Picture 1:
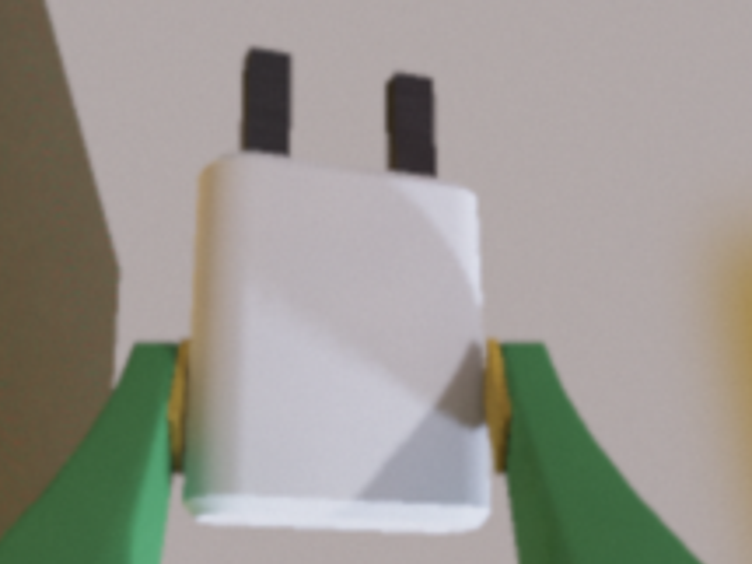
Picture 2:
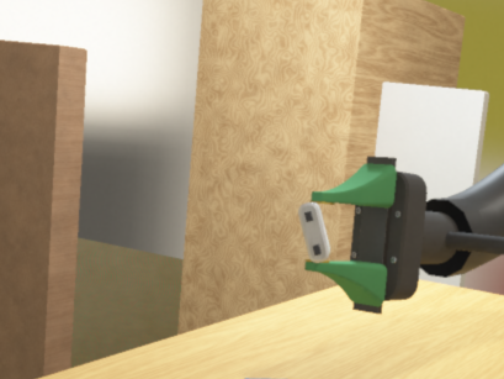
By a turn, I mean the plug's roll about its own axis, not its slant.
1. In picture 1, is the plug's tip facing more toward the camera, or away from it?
Away

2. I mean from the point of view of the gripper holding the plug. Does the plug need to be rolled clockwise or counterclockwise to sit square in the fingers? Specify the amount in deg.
Counterclockwise, 19°
